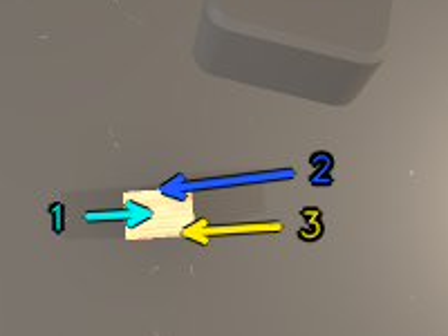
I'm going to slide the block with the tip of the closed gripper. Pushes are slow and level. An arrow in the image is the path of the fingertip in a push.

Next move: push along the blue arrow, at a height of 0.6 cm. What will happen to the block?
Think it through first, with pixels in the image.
The push goes from (291, 173) to (164, 189).
In the image, it goes mostly left.
The center of mass is at (158, 213).
The push's line passes above the center of mass.
Pushing left, above the center of mass, turns it counterclockwise.
Answer: It slides, and turns counterclockwise by about 35° (seen from above).
